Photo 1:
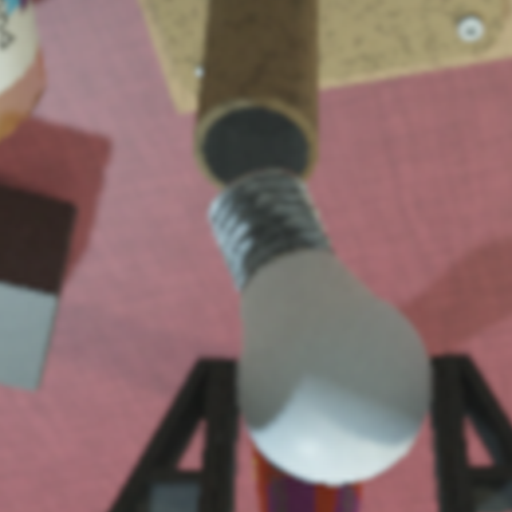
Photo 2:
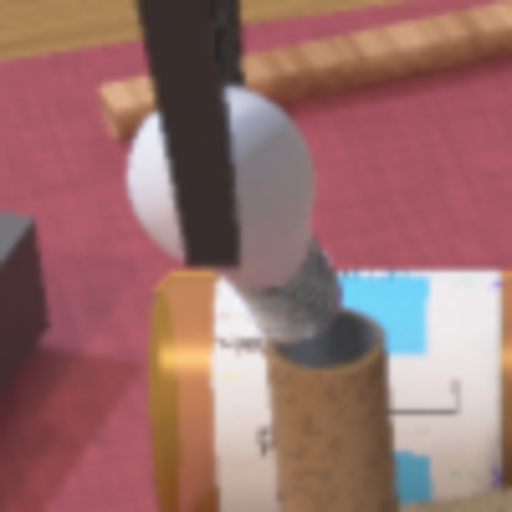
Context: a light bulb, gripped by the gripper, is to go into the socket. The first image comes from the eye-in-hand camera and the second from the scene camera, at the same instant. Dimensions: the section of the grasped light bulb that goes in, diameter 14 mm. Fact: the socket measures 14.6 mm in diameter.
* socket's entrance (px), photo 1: (255,152)
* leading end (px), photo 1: (256,201)
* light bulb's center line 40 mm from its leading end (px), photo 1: (366,458)
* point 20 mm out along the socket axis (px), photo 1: (250,250)
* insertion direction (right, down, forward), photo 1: [-0.02, -0.76, 0.65]
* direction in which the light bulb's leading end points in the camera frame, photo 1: [-0.36, -0.85, 0.38]
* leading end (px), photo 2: (296,302)
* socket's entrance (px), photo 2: (325,338)
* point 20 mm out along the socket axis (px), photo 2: (314,216)
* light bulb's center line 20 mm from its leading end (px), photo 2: (246,220)
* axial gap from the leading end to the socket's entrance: 0.0060 m
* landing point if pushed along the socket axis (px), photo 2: (299,338)
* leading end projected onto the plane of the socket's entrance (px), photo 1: (257,173)
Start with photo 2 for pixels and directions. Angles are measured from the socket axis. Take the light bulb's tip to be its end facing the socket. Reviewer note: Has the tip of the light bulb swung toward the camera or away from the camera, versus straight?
The tip has swung 20° away from the camera.
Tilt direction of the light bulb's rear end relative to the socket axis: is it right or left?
left
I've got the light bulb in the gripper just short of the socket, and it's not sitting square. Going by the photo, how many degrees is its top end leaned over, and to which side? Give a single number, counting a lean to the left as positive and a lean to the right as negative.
16°
